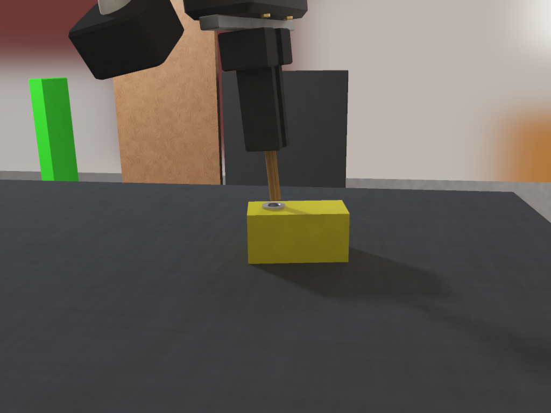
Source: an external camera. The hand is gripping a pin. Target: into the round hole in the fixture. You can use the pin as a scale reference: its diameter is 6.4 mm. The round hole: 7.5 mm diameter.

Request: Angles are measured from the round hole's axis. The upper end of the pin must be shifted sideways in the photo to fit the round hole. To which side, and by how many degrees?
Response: Right, 5°

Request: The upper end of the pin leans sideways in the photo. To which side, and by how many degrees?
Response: Left, 5°

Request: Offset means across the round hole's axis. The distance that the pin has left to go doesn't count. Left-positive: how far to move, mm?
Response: 1.2 mm

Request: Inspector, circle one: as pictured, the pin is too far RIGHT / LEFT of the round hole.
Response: Right
